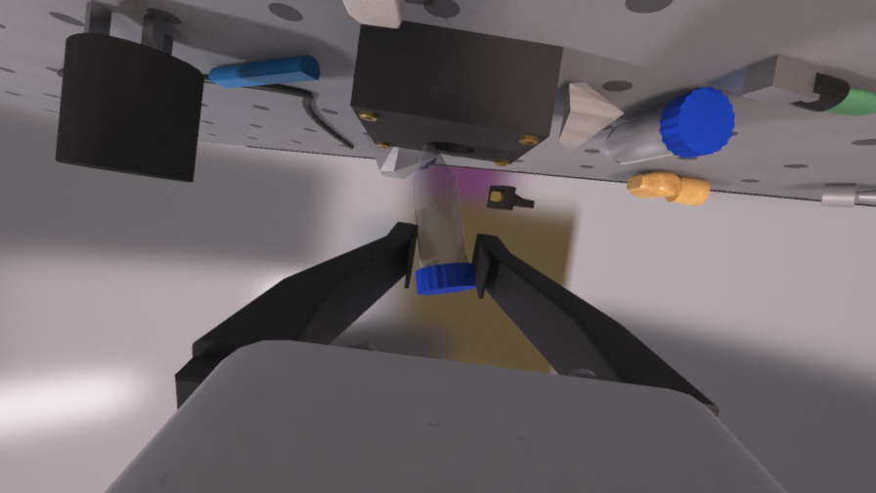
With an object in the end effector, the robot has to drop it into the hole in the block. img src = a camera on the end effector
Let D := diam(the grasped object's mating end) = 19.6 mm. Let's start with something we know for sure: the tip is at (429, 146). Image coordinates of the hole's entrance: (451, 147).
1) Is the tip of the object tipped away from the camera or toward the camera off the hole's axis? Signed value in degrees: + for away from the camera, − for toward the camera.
16

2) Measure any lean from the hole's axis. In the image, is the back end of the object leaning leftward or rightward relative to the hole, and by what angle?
Rightward, 14°

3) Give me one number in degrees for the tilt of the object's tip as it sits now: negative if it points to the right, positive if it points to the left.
+14°

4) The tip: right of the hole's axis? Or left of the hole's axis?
left

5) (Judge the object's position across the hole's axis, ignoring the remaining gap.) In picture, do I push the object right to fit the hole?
Yes
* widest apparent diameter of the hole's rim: 47 px
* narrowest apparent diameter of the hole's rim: 10 px
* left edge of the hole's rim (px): (428, 144)
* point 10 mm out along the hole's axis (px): (448, 170)
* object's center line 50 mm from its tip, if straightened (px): (413, 258)
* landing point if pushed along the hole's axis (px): (429, 144)
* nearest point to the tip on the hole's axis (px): (451, 150)
